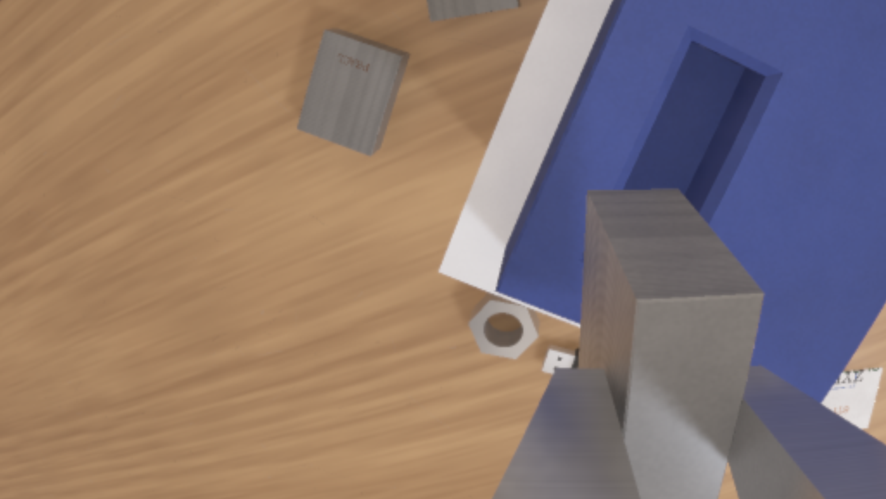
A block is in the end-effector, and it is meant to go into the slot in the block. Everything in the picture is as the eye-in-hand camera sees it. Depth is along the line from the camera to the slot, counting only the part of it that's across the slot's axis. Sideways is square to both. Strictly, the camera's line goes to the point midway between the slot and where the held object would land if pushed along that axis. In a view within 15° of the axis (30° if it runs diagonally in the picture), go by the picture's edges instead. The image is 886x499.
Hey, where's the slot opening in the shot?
[681, 168]
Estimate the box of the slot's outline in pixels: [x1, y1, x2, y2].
[593, 40, 769, 284]
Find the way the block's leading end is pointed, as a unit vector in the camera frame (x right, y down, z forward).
[-0.09, -0.35, 0.93]
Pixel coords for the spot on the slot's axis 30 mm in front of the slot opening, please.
[719, 225]
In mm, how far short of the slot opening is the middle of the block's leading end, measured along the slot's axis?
18.2 mm
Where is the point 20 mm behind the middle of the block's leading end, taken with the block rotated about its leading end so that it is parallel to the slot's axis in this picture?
[635, 382]
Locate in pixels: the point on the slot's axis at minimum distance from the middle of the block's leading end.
[702, 199]
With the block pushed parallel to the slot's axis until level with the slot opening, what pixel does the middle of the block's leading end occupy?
[615, 266]
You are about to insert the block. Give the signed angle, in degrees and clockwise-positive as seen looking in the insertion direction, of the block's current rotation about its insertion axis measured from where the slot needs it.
-22°
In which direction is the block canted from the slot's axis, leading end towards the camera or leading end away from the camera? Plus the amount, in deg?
5° towards
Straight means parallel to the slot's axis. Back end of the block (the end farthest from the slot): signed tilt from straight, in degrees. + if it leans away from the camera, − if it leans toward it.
5°
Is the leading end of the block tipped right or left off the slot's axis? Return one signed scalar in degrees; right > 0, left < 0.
-5
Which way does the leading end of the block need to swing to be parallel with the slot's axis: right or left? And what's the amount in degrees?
5° right
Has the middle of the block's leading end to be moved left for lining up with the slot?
No
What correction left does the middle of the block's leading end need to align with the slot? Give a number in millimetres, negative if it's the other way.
-17.2
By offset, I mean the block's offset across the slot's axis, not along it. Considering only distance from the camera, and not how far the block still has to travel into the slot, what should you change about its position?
Move it closer to the camera
